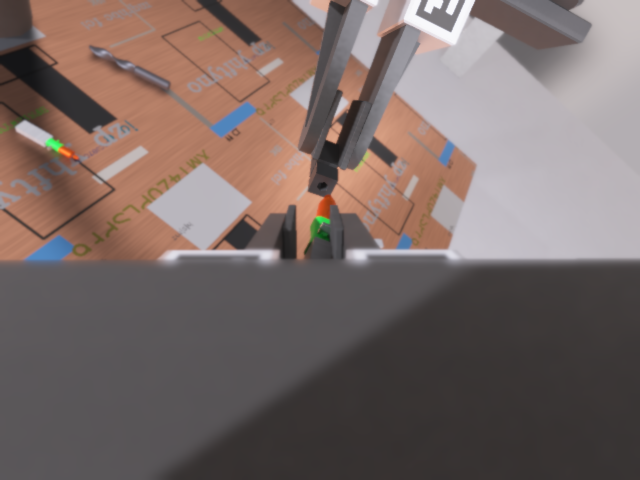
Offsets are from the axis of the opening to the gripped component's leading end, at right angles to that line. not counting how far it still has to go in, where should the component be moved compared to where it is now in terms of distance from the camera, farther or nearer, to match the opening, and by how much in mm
nearer, 2 mm
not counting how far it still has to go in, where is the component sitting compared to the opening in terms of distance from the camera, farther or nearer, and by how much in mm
farther, 2 mm
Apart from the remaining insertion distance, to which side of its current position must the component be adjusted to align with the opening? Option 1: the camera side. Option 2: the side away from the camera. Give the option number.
1
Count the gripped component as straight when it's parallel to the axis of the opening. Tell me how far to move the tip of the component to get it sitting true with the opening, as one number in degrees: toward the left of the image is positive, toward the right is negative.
5°
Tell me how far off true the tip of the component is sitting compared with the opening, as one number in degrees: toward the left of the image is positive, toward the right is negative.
-5°
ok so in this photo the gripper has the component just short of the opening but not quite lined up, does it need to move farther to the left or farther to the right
farther to the left
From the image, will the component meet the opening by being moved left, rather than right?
Yes
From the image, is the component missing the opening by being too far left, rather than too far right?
No
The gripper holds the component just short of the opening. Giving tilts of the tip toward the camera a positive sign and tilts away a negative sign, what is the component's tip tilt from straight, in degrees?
-3°
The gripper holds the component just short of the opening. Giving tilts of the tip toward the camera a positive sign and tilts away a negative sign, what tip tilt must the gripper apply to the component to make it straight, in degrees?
+3°
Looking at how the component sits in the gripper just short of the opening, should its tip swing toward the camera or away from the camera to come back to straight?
Its tip should swing 3° toward the camera.
